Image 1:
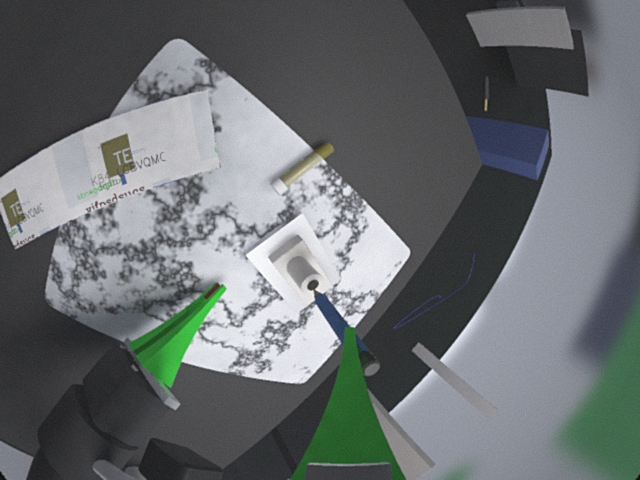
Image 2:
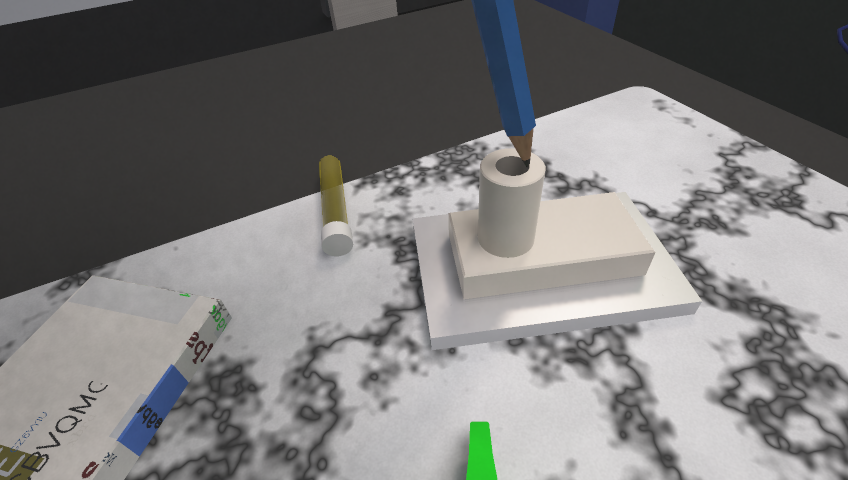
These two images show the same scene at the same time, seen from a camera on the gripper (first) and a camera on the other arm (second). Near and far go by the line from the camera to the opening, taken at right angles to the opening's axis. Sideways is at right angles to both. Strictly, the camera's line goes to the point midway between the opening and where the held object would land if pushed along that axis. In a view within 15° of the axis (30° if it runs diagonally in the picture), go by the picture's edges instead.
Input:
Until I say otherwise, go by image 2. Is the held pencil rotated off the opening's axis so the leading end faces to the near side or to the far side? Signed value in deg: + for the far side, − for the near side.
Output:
8
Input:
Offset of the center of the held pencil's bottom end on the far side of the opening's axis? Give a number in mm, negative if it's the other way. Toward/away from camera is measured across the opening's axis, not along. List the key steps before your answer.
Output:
Image 2: leading end at (527, 166), opening at (512, 165)
Image 1: leading end at (313, 289), opening at (313, 285)
Let g be the gap along the axis, d the offset away from image 2's camera, and s the offset to the right in image 2
s ≈ 4.4 mm
In image 2 it looks 0.1 mm out along the axis: 0.82 g + 0.58 d - 0.01 s = 0.1
In image 1 it looks -1.8 mm across the axis (right is positive): 0.93 d - 0.37 s = -1.8
Solving: g = 0.3 mm, d = -0.2 mm
=> -0.2
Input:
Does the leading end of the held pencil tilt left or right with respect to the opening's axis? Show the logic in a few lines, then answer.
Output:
Leading end at (527, 166)
30 mm back along its center line: (508, 76)
If it were straight, that would be at (540, 65)
The difference has a component of 30.2 px left
At about 4.19 px/mm, that's 30.2 / 4.19 = 7.2 mm
Its rear end leans asin(7.2 / 30) = 14° that way, so its leading end points right
=> Right
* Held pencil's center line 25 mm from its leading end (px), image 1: (324, 304)
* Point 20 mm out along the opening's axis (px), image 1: (326, 300)
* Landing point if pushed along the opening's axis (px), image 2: (527, 167)
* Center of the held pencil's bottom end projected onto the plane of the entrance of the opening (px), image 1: (313, 289)
